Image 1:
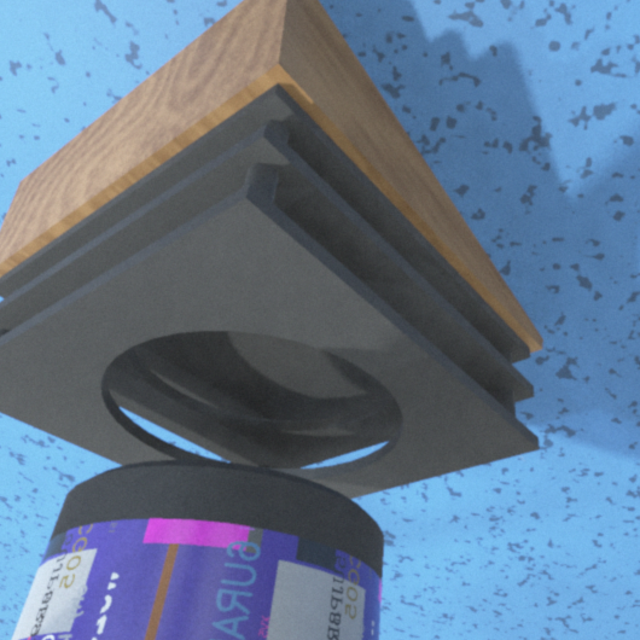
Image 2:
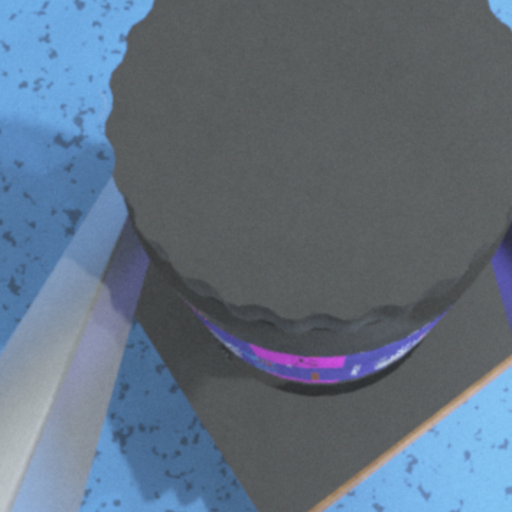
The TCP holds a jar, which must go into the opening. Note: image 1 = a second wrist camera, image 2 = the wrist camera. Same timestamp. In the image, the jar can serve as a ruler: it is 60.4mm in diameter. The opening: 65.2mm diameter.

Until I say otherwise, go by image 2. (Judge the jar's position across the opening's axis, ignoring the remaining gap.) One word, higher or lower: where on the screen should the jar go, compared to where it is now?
higher
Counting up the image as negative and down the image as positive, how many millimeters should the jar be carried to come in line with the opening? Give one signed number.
-1.6 mm
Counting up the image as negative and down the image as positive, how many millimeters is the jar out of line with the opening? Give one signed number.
+1.6 mm
